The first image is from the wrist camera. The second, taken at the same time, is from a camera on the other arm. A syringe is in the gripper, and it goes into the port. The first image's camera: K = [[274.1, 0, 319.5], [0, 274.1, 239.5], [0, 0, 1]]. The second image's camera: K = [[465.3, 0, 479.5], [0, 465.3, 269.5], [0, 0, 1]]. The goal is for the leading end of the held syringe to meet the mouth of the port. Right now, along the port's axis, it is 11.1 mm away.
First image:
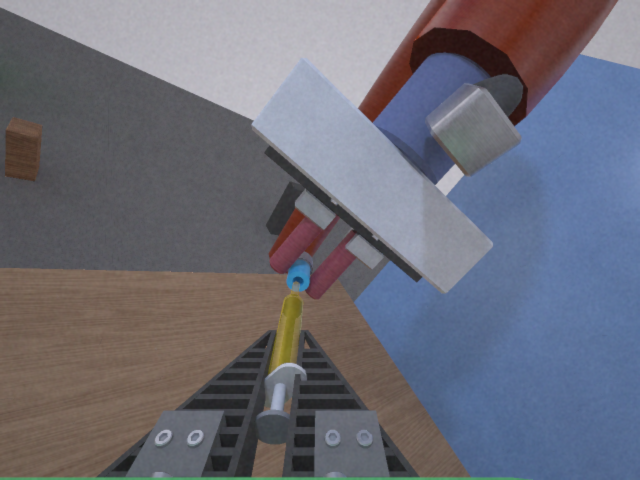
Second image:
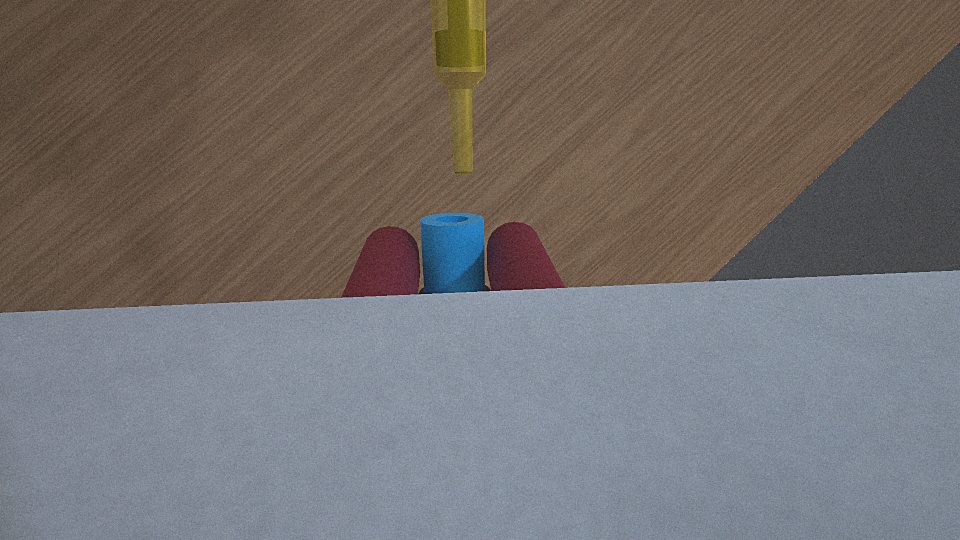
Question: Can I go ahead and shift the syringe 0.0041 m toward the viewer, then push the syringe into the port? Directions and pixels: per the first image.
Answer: Not yet. That move goes the wrong way. Move the syringe 0.0041 m away from the viewer. Then push it straight in.

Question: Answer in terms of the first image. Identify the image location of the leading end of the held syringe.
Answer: [296, 284]

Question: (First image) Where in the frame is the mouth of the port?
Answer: [297, 281]

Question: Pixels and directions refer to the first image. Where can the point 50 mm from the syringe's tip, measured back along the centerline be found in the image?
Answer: [287, 340]

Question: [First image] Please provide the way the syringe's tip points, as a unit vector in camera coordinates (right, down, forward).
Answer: [-0.01, -0.34, 0.94]

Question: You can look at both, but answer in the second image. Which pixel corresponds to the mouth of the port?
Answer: [452, 219]

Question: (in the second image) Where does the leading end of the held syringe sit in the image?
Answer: [463, 172]

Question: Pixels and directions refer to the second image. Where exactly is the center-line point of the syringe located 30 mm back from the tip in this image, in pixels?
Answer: [458, 20]

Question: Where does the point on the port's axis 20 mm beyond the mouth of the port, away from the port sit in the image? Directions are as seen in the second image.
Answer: [448, 130]

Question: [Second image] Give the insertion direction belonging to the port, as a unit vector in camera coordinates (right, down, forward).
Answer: [0.02, 0.95, 0.31]

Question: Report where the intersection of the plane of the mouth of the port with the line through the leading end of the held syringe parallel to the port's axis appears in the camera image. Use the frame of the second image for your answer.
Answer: [464, 221]

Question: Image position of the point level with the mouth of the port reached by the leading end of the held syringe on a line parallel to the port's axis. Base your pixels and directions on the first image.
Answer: [297, 276]
